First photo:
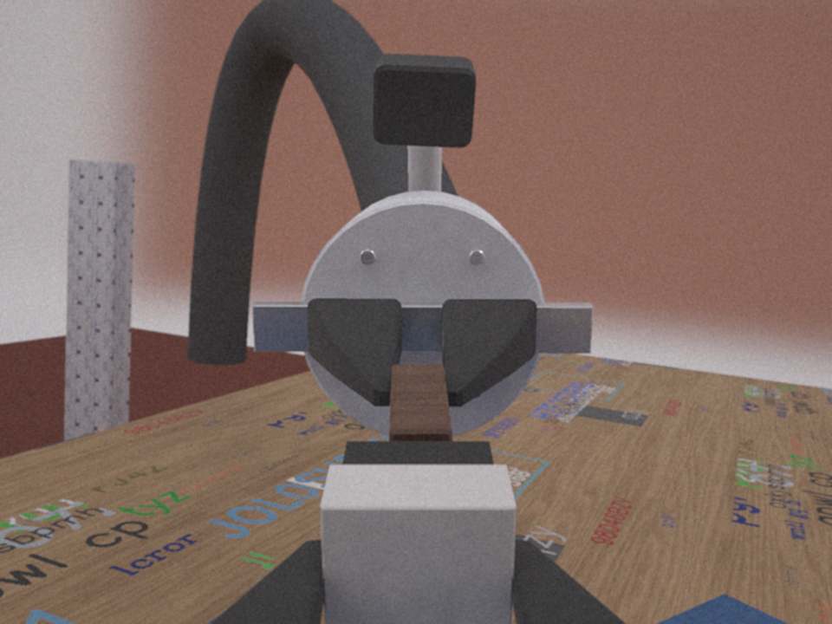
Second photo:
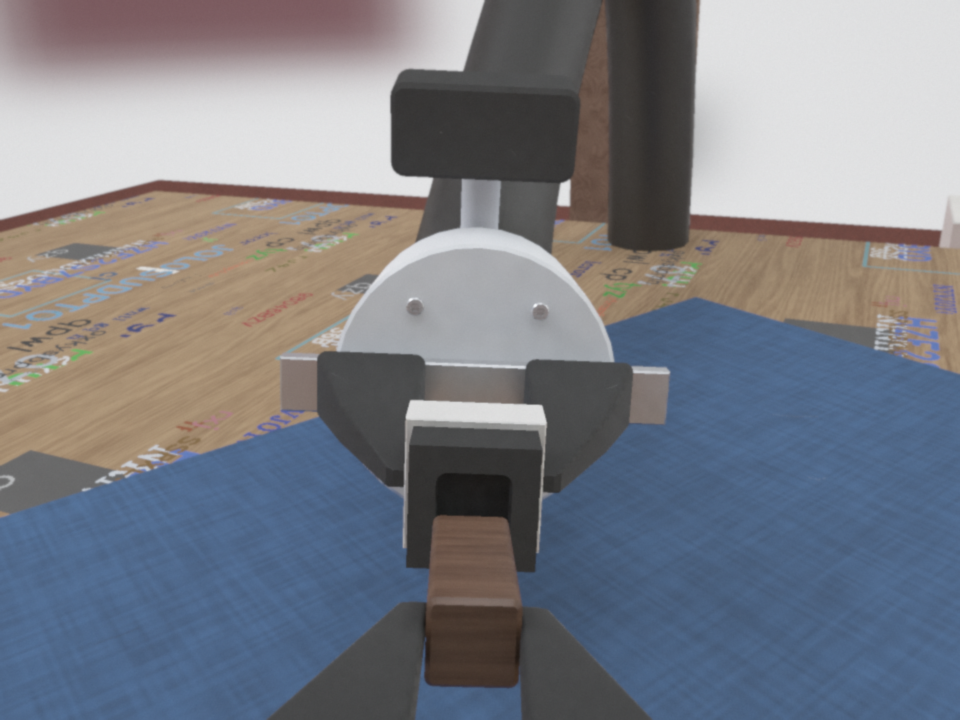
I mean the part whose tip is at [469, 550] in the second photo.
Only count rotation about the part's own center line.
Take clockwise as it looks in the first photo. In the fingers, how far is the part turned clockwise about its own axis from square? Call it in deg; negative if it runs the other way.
0.2
